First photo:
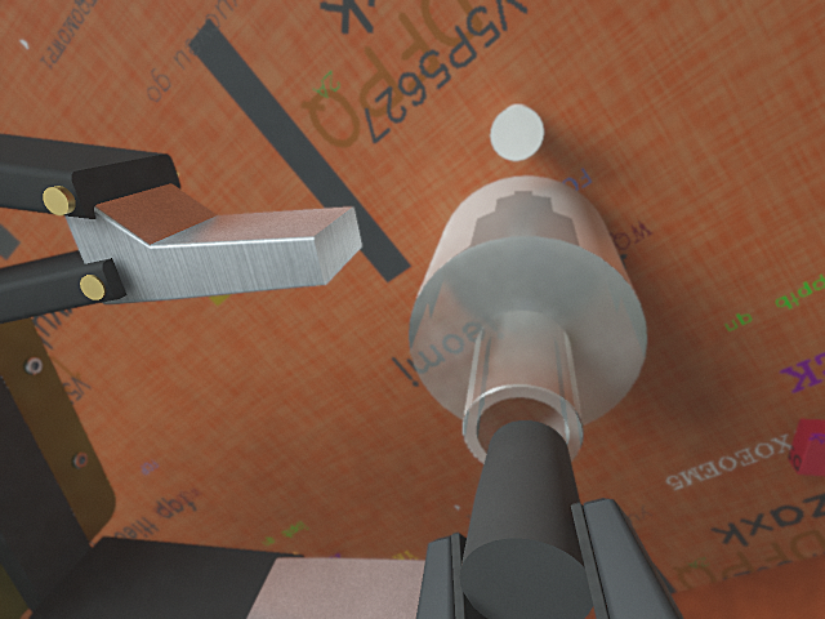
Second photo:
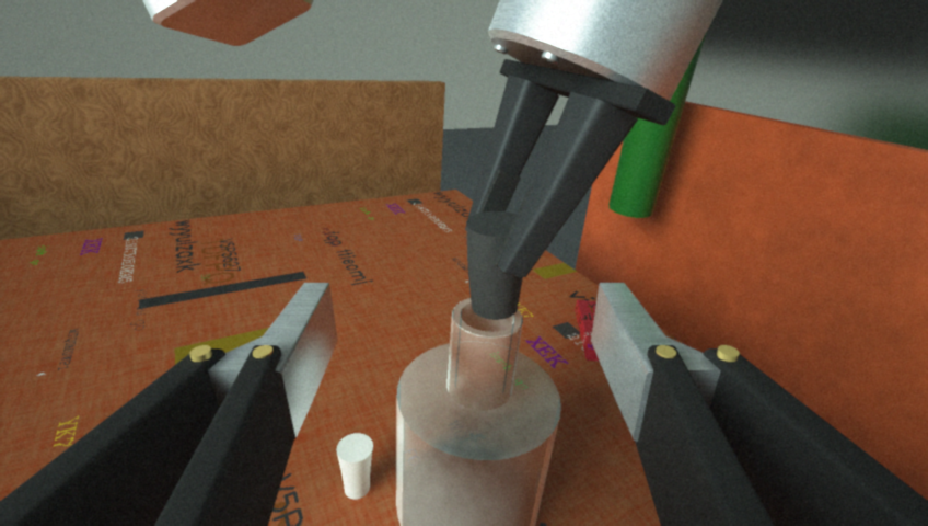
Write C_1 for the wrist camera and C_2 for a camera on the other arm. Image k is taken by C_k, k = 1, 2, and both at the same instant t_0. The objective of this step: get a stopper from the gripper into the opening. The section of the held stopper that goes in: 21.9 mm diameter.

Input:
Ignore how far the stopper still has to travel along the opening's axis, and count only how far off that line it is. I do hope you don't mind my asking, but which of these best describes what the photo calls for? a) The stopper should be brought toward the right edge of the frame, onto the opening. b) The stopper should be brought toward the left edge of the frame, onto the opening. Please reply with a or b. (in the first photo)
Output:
b

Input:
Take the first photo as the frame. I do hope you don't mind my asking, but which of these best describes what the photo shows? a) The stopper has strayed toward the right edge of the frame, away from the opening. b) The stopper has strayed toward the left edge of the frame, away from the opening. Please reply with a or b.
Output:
a
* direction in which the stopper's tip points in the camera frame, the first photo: [0.22, -0.40, 0.89]
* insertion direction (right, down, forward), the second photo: [-0.07, 0.89, 0.46]
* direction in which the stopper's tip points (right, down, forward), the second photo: [0.00, 0.88, 0.47]
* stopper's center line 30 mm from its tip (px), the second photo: (497, 239)
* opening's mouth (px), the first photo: (521, 434)
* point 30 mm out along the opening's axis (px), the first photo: (521, 538)
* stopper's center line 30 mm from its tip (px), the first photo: (526, 556)
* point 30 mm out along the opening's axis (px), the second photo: (495, 249)
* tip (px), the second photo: (494, 306)
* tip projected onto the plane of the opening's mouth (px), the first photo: (528, 442)

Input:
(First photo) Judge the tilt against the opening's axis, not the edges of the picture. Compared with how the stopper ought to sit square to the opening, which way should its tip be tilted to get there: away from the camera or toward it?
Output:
Toward it

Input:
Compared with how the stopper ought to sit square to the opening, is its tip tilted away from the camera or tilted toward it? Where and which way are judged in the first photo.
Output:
Away from the camera

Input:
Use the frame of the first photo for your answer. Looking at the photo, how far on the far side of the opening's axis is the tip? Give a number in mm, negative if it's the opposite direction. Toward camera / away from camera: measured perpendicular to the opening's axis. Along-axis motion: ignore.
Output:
2

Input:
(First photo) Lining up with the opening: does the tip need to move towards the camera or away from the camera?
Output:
towards
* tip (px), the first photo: (528, 452)
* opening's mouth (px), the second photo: (487, 315)
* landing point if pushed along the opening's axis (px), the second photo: (493, 313)

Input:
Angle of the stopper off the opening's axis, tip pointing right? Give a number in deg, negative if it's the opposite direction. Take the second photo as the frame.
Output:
4

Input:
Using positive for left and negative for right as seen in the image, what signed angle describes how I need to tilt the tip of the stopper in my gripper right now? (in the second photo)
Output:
4°
